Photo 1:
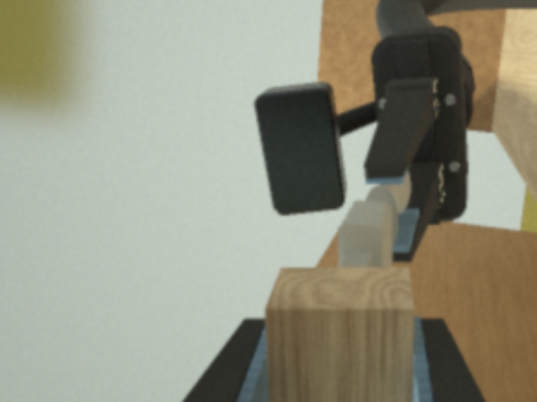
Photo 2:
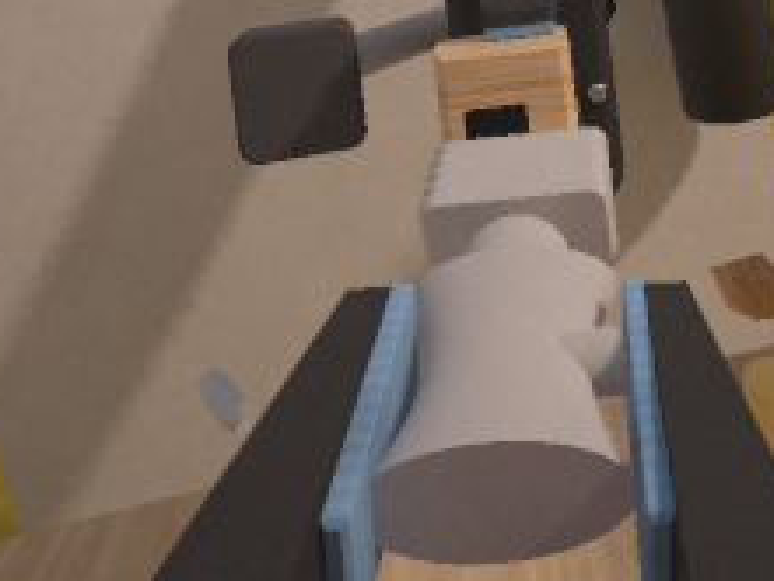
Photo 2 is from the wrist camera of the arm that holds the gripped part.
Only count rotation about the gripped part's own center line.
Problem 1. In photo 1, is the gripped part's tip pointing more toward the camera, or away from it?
Toward
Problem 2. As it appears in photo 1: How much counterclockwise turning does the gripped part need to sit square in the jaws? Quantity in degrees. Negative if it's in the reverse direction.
+5
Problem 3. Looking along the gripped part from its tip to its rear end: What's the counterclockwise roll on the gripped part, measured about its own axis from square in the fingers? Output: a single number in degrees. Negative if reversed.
-5
